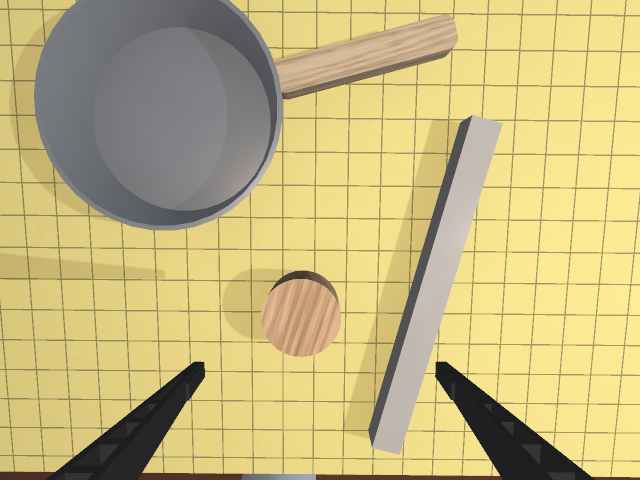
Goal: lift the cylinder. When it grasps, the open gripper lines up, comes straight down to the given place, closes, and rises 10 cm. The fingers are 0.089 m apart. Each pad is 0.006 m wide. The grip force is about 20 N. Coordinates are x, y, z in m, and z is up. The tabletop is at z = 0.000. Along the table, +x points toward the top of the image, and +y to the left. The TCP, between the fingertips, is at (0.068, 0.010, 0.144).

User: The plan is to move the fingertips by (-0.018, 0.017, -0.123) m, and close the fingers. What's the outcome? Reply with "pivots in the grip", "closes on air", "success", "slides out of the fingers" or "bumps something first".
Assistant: success

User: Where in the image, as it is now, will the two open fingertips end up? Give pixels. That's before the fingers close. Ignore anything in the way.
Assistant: (239, 312) and (356, 312)

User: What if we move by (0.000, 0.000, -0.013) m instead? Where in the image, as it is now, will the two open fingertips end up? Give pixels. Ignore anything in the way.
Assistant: (215, 354) and (424, 354)

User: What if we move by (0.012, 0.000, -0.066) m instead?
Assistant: (243, 294) and (396, 294)

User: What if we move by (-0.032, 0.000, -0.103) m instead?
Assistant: (257, 340) and (382, 340)

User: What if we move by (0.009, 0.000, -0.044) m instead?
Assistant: (233, 310) and (406, 310)

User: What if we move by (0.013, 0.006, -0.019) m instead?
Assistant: (205, 319) and (406, 319)

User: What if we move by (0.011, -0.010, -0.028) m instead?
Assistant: (246, 317) and (436, 316)

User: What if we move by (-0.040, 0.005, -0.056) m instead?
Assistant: (232, 388) and (388, 388)
